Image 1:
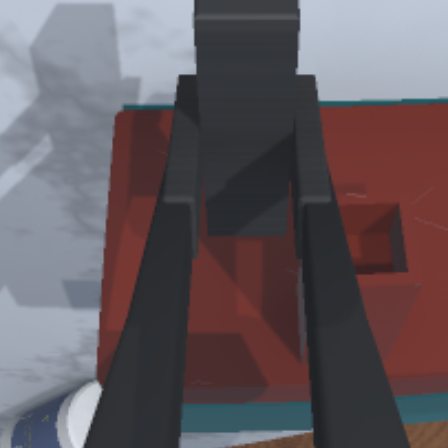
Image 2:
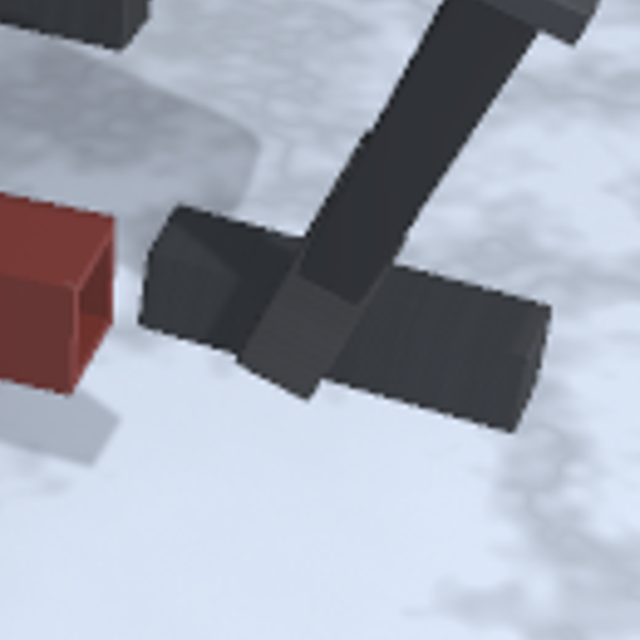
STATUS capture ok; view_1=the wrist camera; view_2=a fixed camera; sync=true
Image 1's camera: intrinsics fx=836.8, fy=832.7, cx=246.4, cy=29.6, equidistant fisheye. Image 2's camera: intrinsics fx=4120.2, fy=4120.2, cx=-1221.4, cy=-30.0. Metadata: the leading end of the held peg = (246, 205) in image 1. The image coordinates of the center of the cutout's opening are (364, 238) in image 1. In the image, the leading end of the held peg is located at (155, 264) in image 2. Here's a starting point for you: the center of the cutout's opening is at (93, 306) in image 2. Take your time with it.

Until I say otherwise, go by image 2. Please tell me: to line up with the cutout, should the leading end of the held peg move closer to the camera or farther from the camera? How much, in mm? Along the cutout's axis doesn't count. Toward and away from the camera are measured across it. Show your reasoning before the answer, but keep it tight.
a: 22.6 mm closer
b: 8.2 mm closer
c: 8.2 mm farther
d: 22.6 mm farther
Image 2: tip at (155, 264), cutout at (93, 306)
Image 1: tip at (246, 205), cutout at (364, 238)
Let g be the gap along the axis, d the offset away from image 2's camera, and s the offset downward in image 2
s ≈ -8.7 mm
In image 2 it looks 8.0 mm out along the axis: 0.97 g + 0.23 d = 8.0
In image 1 it looks -24.3 mm across the axis (right is positive): -0.95 d + 0.32 s = -24.3
Solving: g = 2.9 mm, d = 22.6 mm
So: a
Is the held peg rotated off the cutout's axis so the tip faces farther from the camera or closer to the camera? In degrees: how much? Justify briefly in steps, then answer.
If it were straight, the held peg would be seen about 77° from end-on
It's seen about 80° from end-on
Its rear end leans 80 - 77 = 3° farther from the camera, so its tip points closer to the camera
So: 3° closer
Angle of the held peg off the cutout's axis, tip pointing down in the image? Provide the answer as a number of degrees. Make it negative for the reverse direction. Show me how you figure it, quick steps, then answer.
Tip at (155, 264)
50 mm back along its center line: (473, 353)
If it were straight, that would be at (476, 333)
The difference has a component of 20.0 px down in the image
At about 6.36 px/mm, that's 20.0 / 6.36 = 3.1 mm
Its rear end leans asin(3.1 / 50) = 4° that way, so its tip points up in the image
So: -4
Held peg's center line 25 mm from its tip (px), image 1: (246, 127)
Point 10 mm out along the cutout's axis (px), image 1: (370, 215)
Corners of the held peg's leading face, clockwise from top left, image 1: (212, 177), (281, 177), (282, 234), (210, 234)
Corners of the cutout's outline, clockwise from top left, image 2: (110, 238), (108, 318), (76, 374), (78, 293)
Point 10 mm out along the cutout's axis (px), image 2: (157, 320)
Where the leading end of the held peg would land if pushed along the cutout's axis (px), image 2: (138, 260)
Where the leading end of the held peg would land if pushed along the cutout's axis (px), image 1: (246, 212)
